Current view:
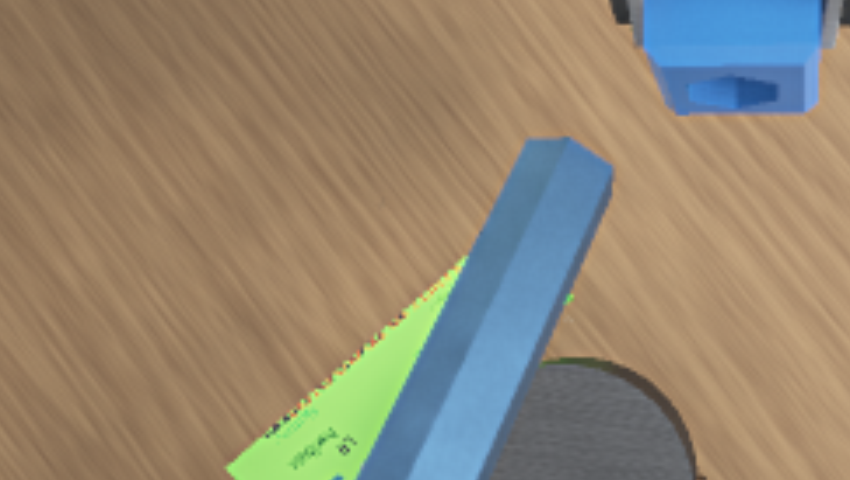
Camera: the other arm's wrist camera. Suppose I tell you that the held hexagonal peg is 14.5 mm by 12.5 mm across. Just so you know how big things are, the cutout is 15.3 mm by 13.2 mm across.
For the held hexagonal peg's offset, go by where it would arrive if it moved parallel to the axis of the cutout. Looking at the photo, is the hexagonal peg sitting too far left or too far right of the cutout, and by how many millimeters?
Too far left, 23 mm
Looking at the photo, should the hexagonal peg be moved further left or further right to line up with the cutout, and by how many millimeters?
Further right, 23 mm
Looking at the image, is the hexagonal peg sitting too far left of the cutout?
Yes
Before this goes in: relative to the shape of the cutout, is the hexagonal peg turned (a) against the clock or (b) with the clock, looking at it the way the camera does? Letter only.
b
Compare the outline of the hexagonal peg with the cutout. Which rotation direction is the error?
Clockwise
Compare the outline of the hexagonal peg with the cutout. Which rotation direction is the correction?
Counterclockwise
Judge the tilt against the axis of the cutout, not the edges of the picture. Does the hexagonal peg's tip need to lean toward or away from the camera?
It needs to lean toward the camera.
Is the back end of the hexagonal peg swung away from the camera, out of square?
No
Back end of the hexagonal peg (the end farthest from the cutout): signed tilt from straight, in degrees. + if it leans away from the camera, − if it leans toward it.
-20.9°
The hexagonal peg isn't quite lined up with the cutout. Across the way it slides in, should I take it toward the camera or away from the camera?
away
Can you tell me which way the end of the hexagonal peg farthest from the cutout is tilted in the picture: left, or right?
Left
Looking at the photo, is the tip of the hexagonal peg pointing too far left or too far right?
It's pointing too far right.
